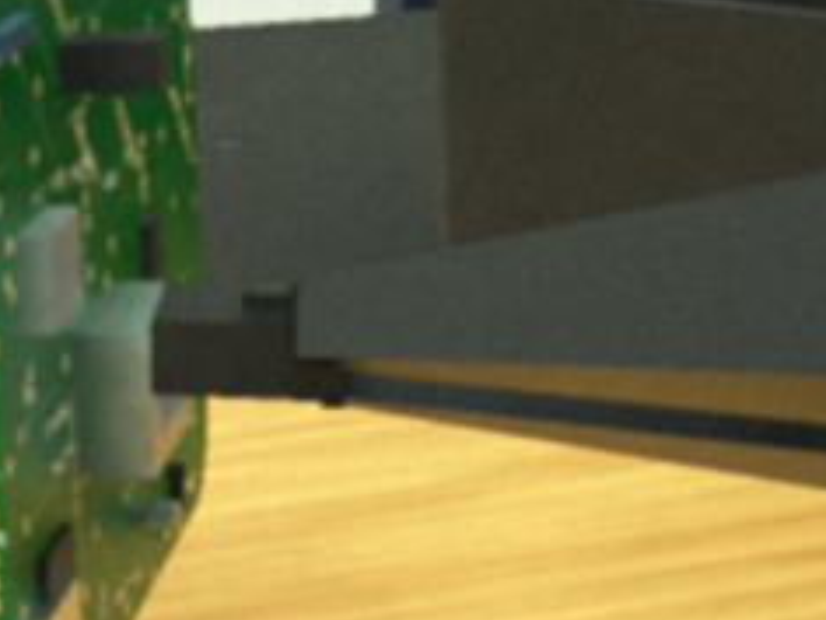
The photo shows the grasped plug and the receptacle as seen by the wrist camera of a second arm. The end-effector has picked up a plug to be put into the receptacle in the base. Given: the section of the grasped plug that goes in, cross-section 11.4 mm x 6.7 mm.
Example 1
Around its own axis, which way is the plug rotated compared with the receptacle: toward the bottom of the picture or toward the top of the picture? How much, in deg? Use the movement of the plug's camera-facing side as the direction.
2 deg down
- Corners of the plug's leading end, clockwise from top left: (164, 280), (164, 352), (149, 395), (150, 320)
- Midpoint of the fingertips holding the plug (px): (303, 344)

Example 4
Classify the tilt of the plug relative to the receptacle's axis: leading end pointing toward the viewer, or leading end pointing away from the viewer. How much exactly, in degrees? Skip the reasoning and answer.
6 deg toward

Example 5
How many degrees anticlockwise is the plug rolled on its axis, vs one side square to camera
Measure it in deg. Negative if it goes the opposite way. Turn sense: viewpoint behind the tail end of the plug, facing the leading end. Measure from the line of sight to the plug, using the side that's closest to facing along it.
19

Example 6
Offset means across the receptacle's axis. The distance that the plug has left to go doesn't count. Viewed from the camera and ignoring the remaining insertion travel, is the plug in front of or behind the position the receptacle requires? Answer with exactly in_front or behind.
in_front

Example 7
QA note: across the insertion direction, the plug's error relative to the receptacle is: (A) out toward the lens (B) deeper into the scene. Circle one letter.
A

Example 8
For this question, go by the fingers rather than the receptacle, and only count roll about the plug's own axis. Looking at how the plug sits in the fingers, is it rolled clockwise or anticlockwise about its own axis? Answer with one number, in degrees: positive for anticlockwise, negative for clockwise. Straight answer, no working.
30
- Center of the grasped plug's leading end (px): (157, 336)
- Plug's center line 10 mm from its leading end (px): (275, 341)
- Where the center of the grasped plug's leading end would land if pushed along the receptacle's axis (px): (127, 336)
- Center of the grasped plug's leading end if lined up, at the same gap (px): (200, 378)
